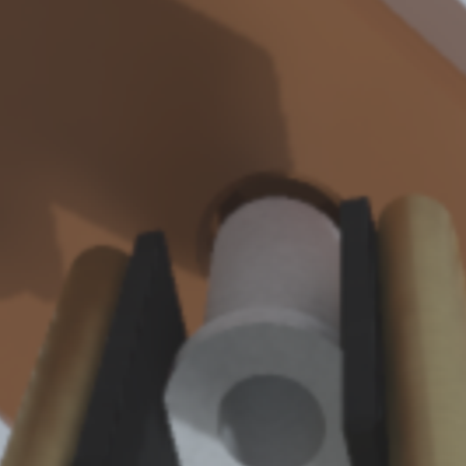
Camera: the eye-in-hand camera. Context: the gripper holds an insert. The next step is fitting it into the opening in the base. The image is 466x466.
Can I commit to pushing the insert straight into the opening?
Yes. It's lined up and straight, so push it straight in.
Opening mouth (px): [280, 251]
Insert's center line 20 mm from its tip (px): [271, 412]
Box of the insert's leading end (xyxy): [212, 198, 347, 323]
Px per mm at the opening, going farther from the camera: 11.4
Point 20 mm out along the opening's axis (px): [272, 396]
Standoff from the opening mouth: 1.8 mm
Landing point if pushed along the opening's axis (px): [280, 250]
